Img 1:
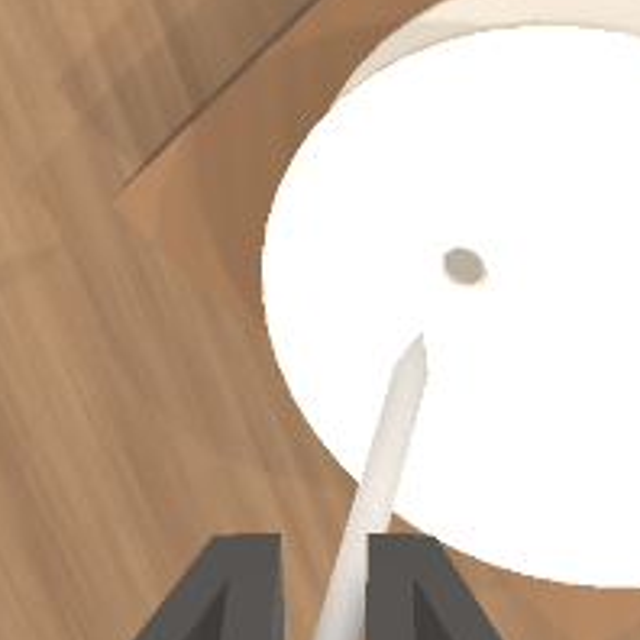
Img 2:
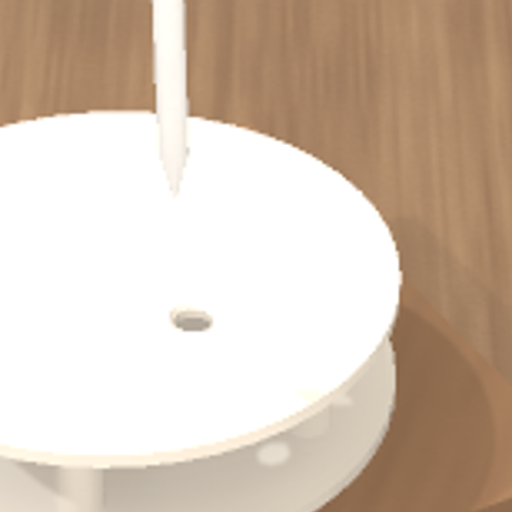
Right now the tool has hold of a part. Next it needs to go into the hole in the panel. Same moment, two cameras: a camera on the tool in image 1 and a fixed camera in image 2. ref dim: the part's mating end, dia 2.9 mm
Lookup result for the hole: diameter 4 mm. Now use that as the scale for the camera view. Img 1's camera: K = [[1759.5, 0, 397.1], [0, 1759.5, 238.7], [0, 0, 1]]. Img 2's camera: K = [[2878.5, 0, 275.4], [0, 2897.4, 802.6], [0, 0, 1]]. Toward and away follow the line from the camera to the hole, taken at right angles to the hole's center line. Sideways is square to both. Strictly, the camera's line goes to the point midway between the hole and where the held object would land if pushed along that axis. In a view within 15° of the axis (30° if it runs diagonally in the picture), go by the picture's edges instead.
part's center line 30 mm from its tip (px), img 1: (341, 617)
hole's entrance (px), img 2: (193, 316)
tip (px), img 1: (421, 335)
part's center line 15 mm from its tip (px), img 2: (169, 47)

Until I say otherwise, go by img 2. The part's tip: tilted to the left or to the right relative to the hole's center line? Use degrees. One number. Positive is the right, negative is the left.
1
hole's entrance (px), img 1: (460, 270)
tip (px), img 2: (175, 197)

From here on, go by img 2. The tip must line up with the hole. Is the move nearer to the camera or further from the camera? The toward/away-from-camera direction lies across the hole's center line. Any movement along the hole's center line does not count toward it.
further

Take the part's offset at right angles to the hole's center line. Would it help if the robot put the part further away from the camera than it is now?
Yes
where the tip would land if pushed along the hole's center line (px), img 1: (467, 240)
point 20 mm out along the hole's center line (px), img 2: (190, 147)
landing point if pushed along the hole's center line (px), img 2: (178, 334)

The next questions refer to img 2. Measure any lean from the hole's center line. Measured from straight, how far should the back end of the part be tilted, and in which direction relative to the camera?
10°, toward the camera

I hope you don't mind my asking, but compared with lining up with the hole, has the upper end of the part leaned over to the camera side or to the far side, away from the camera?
Far side

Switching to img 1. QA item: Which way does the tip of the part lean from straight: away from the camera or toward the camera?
The tip leans 7° toward the camera.

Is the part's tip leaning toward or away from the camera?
It's leaning toward the camera.
